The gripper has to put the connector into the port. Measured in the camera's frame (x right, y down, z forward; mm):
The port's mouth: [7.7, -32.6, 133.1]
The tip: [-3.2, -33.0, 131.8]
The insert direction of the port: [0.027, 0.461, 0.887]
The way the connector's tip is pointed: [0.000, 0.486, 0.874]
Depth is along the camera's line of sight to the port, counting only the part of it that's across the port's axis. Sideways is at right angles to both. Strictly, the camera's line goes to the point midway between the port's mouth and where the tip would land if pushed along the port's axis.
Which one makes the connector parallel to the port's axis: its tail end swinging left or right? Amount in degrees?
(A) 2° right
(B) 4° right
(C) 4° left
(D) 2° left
D
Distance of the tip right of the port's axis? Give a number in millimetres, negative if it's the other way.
-11
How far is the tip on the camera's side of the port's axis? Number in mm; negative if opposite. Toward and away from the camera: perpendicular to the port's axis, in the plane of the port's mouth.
0
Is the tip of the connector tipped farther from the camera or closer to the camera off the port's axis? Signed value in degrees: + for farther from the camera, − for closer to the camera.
-2
